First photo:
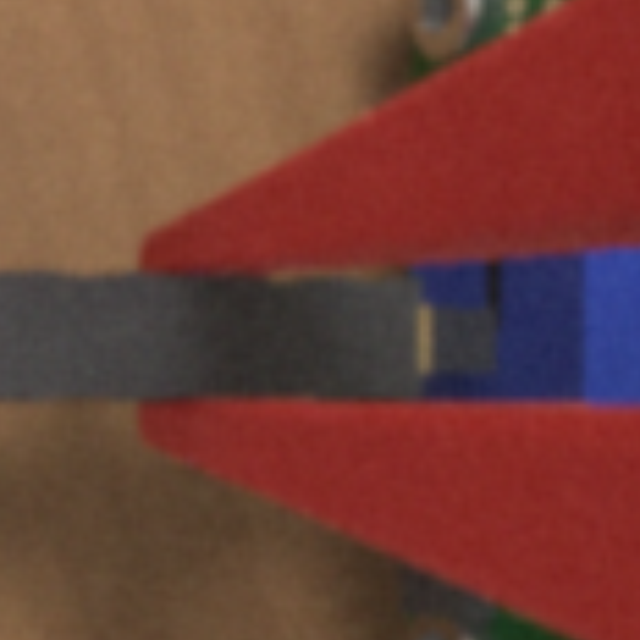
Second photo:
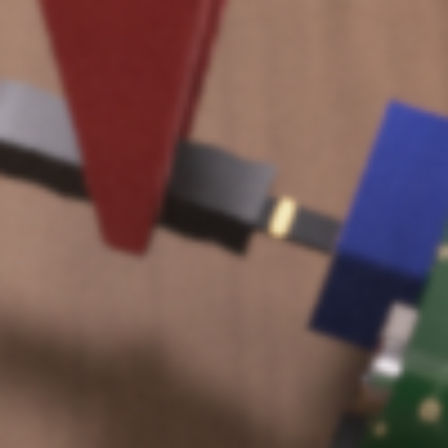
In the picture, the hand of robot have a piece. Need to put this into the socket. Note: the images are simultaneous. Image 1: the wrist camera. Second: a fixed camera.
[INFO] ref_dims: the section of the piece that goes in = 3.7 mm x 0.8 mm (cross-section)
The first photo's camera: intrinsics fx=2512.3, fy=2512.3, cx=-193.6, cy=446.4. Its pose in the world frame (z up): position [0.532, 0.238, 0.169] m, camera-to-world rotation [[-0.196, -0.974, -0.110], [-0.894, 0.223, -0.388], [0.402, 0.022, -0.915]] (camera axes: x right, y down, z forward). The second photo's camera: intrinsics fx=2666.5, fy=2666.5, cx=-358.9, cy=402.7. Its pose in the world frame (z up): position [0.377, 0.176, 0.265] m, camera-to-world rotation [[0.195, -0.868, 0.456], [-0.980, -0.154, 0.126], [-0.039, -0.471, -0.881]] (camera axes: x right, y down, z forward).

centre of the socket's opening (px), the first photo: (493,293)
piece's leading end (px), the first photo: (491,340)
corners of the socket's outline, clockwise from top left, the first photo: (486,257), (501,256), (500,330), (486,331)
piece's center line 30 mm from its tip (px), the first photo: (25,336)
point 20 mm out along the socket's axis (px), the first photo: (192,288)
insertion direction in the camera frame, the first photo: [0.92, -0.01, 0.40]
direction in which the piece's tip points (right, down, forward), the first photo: [0.92, -0.01, 0.40]
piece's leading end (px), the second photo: (337,237)
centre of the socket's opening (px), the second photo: (347,215)
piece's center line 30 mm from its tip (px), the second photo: (28,135)
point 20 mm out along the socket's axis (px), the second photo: (140,147)
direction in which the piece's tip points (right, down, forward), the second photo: [0.92, 0.34, -0.22]
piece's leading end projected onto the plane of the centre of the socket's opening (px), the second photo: (338,238)
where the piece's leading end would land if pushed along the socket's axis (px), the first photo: (493,340)
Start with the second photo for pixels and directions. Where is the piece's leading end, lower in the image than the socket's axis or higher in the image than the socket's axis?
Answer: lower
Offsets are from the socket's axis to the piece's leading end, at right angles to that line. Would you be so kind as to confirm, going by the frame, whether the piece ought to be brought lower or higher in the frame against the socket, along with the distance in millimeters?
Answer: Higher, 2 mm
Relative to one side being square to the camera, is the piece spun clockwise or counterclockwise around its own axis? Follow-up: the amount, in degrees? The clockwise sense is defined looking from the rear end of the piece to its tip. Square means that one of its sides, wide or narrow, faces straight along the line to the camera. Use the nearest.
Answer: Hard to tell from this view: probably between 1° counterclockwise and 52° counterclockwise. I'd look again from closer, or from another side.
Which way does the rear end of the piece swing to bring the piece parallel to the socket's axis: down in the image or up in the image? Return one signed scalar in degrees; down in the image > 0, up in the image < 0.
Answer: 0
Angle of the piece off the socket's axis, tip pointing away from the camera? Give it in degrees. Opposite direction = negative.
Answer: 0
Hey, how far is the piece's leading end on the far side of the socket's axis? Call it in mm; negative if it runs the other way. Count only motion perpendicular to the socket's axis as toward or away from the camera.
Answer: -1
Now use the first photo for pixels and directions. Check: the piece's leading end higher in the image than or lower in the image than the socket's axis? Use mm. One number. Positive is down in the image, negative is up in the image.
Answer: 3
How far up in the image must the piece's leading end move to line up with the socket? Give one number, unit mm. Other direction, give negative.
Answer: 3
